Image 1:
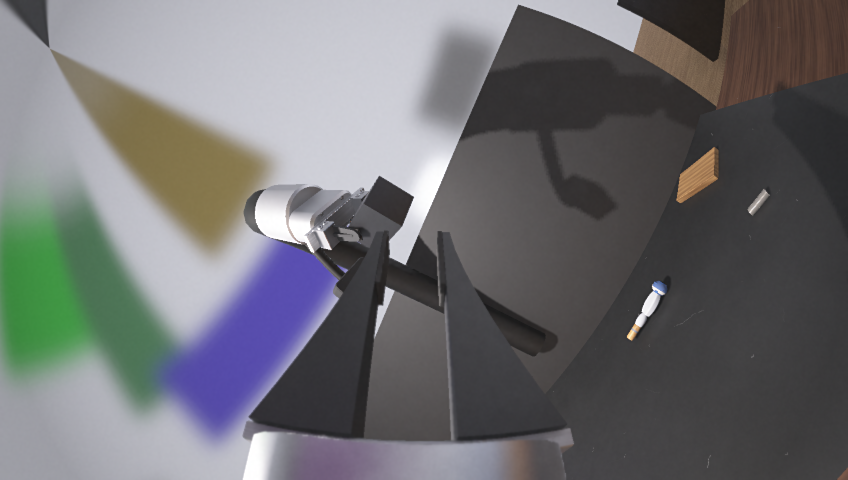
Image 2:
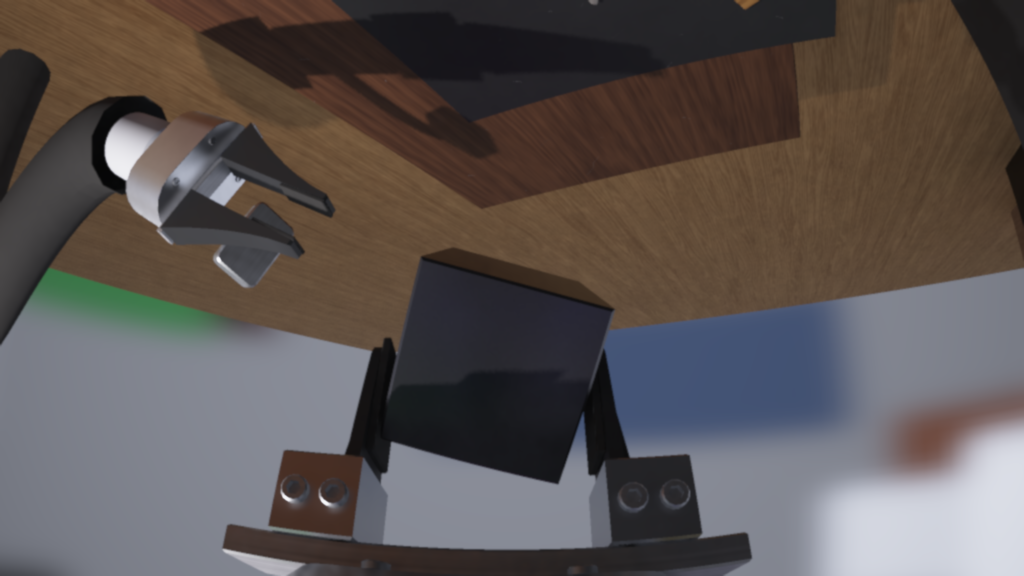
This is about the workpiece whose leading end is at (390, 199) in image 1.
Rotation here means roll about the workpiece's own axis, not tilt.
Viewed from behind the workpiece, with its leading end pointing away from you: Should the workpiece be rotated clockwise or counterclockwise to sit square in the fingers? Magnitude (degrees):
Counterclockwise, 15.3°

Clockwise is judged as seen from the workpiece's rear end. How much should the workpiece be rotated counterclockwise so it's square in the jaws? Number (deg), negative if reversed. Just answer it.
15.3

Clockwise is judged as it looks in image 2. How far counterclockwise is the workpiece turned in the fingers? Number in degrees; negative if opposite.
-15.3
